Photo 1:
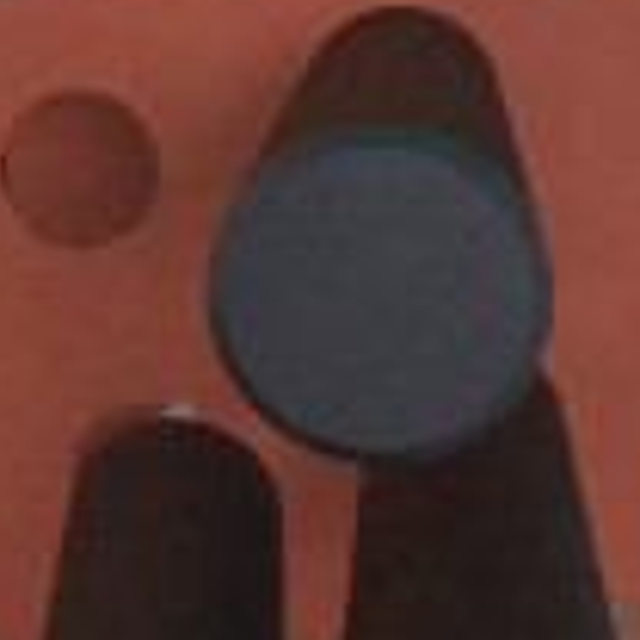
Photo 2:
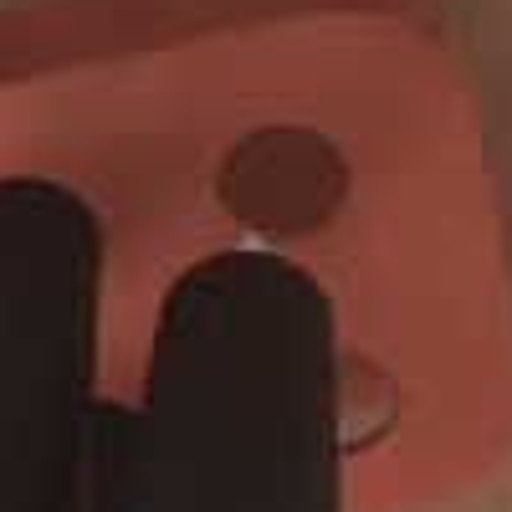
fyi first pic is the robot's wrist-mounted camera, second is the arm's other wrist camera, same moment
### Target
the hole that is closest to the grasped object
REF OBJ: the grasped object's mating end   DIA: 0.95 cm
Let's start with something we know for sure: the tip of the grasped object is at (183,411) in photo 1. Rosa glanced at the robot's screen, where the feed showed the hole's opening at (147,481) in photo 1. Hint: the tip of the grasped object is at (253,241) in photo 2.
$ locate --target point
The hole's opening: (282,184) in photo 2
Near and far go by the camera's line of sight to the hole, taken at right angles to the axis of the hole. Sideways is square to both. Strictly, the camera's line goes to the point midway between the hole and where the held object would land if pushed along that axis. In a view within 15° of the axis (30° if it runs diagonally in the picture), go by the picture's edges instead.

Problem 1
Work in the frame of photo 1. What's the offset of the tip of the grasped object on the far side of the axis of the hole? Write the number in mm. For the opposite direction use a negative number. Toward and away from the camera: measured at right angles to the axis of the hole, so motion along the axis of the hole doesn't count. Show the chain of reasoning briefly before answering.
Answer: Photo 1: leading end at (183,411), hole at (147,481)
Photo 2: leading end at (253,241), hole at (282,184)
Let g be the gap along the axis, d the offset away from photo 1's camera, and s the offset to the right in photo 1
s ≈ 0.3 mm
In photo 1 it looks -6.5 mm out along the axis: 0.32 g + 0.95 d = -6.5
In photo 2 it looks 5.3 mm out along the axis: 0.47 g - 0.76 d - 0.45 s = 5.3
Solving: g = 0.3 mm, d = -7.0 mm
Final answer: -7.0

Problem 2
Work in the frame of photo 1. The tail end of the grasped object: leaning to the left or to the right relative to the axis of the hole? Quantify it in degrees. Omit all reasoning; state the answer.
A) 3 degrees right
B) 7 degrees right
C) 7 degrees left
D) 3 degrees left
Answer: B

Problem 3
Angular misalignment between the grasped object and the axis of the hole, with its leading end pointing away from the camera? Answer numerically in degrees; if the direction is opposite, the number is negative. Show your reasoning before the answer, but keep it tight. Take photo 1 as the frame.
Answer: Leading end at (183,411)
30 mm back along its center line: (170,571)
If it were straight, that would be at (134,521)
The difference has a component of 31.8 px further from the camera
At about 13.54 px/mm, that's 31.8 / 13.54 = 2.3 mm
Its tail end leans asin(2.3 / 30) = 4° that way, so its leading end points nearer to the camera
Final answer: -4
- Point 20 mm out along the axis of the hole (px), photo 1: (113,557)
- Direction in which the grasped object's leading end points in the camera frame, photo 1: [0.09, -0.28, 0.96]
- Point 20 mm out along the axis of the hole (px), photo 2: (298,288)
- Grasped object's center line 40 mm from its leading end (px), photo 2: (237,434)
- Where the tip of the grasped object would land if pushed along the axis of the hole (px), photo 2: (252,240)
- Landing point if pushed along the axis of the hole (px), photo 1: (183,410)

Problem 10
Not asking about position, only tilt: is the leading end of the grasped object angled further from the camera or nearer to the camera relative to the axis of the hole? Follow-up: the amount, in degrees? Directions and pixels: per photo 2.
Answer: Further, 7 degrees

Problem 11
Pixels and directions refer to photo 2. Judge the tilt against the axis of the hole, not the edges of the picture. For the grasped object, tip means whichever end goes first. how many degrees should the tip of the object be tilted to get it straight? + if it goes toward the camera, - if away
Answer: +7°
